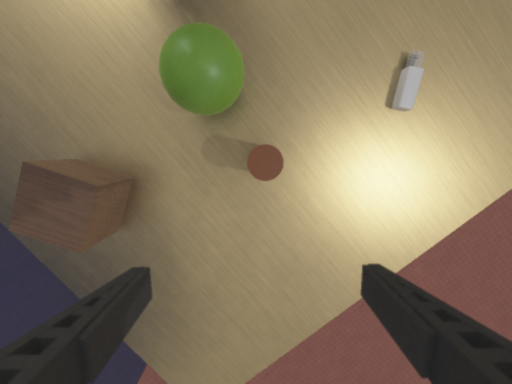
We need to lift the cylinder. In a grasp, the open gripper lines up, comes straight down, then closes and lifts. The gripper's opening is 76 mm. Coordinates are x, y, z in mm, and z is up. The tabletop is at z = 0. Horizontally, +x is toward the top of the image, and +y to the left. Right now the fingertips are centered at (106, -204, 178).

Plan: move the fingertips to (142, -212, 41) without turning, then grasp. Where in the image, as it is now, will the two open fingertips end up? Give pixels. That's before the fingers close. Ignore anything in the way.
(221, 163) and (308, 162)

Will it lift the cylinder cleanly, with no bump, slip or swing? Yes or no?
Yes

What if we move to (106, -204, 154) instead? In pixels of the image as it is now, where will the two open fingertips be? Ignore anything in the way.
(173, 255) and (339, 253)
